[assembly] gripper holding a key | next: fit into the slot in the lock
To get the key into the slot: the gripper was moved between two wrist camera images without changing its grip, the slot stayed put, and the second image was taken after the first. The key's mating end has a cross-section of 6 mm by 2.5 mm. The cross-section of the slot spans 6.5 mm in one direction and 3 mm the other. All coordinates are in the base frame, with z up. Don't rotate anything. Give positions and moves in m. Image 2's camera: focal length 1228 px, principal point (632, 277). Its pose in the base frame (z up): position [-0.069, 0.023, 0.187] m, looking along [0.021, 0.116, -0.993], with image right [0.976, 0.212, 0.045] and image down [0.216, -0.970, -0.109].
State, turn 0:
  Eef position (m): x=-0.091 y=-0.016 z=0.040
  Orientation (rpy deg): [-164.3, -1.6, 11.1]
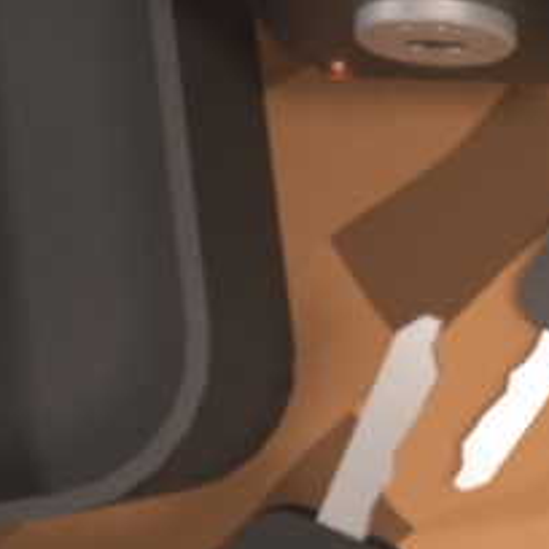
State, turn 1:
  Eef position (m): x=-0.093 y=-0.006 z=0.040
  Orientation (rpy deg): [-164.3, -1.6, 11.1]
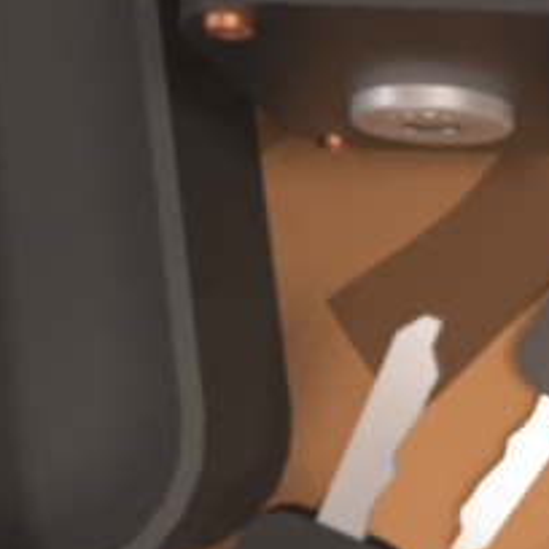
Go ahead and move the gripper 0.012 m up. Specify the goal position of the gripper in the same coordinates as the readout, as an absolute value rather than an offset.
x=-0.093 y=-0.006 z=0.052
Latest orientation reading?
[-164.3, -1.6, 11.1]
